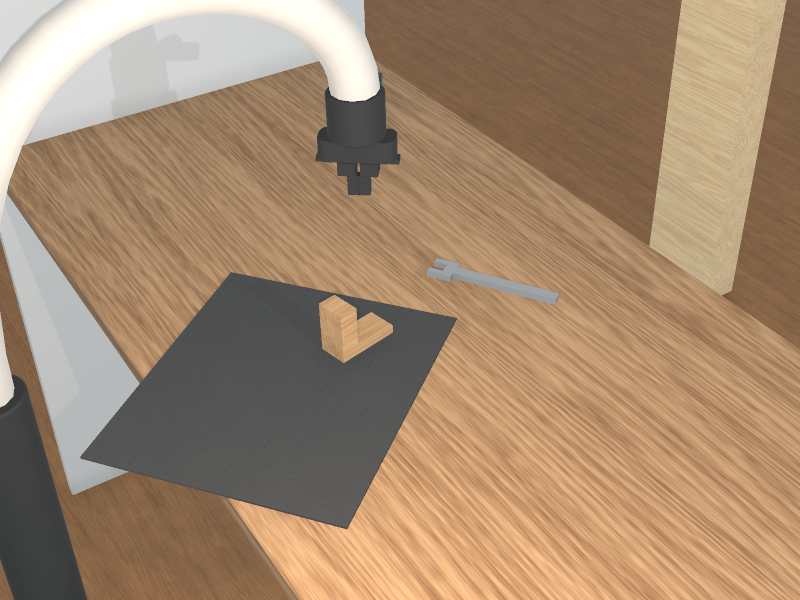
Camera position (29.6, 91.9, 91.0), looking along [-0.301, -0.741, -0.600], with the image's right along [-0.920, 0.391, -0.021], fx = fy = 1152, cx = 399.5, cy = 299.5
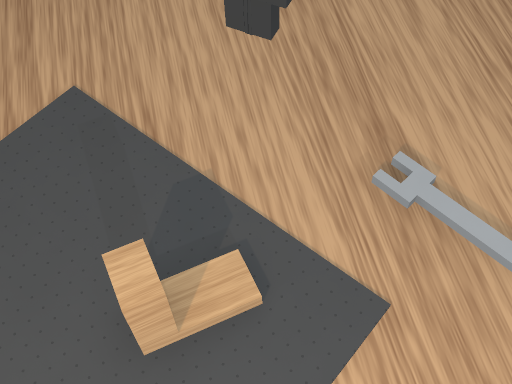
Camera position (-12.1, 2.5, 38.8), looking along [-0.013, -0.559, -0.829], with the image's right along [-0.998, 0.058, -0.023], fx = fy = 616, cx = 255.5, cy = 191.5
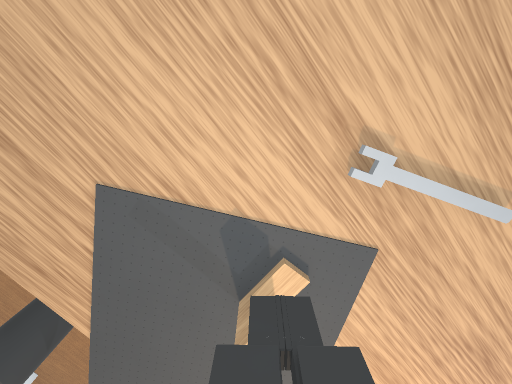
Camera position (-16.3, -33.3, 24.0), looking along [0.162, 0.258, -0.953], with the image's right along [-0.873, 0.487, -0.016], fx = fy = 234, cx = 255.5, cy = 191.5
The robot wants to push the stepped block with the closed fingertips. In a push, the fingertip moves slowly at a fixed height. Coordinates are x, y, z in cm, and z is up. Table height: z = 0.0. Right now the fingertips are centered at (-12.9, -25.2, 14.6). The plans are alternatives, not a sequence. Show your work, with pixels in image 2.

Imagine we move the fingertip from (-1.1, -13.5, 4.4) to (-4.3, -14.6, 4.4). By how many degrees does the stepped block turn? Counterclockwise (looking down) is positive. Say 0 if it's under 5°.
Center of mass: (162, 297)
Path: (72, 301) to (127, 281)
Looking along the push, its line passes 1.0 cm left of the center of mass.
Pushing on the left turns it clockwise.
Answer: -6

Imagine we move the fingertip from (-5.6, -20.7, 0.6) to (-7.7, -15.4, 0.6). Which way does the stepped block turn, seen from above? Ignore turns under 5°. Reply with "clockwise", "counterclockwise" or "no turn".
Center of mass: (162, 297)
Path: (160, 226) to (189, 292)
Looking along the push, its line passes 1.8 cm left of the center of mass.
Pushing on the left turns it clockwise.
Answer: clockwise

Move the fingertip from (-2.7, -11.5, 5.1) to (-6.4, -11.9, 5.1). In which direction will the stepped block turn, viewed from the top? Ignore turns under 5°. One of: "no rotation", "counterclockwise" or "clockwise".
Center of mass: (162, 297)
Path: (94, 325) to (158, 315)
Looking along the push, its line passes 2.3 cm right of the center of mass.
Pushing on the right turns it counterclockwise.
Answer: counterclockwise

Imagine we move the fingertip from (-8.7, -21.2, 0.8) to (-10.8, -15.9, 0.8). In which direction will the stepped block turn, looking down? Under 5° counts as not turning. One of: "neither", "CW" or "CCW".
Center of mass: (162, 297)
Path: (203, 216) to (234, 281)
Looking along the push, its line passes 4.9 cm left of the center of mass.
Pushing on the left turns it clockwise.
Answer: CW

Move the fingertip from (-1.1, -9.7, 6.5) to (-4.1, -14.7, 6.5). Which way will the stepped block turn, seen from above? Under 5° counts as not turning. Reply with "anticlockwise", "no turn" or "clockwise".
Center of mass: (162, 297)
Path: (54, 349) to (117, 263)
Looking along the push, its line passes 2.1 cm left of the center of mass.
Pushing on the left turns it clockwise.
Answer: clockwise

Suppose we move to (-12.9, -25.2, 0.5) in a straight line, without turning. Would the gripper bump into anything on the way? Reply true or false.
Path of the gripper's tip: (252, 28) to (257, 171)
Height above the table: 14.6 cm to 0.5 cm
Nothing is in the way.
Answer: false
